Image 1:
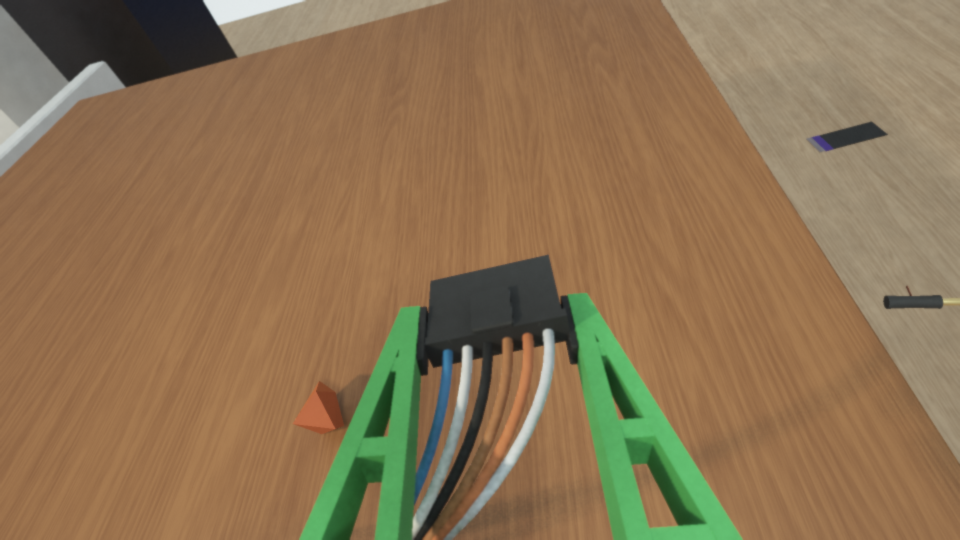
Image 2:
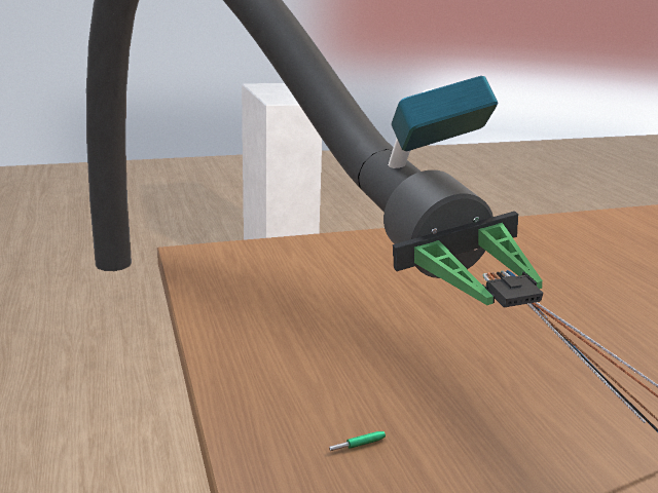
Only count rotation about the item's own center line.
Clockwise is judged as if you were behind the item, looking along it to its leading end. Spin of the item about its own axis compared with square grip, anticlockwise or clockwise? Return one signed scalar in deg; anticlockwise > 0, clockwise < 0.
10

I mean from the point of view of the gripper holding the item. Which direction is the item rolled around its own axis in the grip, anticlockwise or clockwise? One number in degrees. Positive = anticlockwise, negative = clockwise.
10
